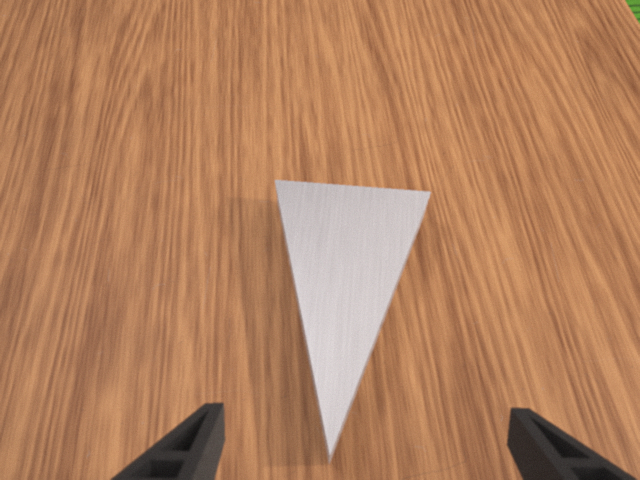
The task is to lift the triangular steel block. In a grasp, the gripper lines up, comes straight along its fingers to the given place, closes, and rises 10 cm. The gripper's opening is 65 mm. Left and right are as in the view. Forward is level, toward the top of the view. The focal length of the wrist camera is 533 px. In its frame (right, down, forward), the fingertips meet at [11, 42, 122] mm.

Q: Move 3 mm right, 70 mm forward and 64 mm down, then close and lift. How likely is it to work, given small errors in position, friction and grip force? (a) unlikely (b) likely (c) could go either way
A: c
